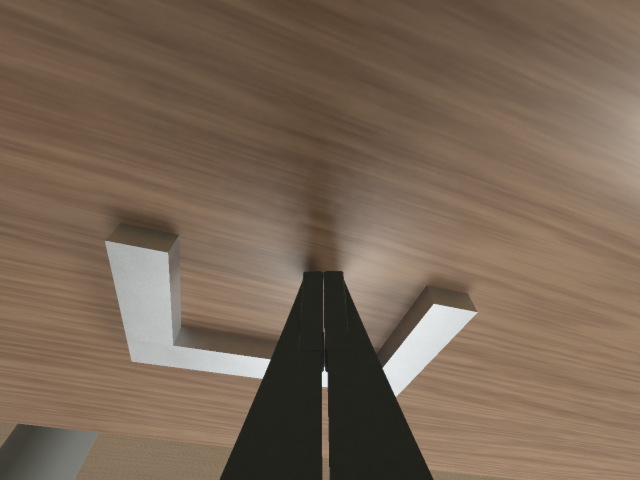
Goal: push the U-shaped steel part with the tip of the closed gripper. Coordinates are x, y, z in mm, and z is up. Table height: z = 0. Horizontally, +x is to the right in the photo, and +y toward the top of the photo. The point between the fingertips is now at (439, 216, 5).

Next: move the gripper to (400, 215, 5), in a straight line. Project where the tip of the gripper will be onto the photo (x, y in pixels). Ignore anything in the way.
(227, 283)

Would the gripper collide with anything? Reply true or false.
false

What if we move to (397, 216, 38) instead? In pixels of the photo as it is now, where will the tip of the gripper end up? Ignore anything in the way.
(188, 361)

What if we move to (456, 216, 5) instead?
(367, 283)
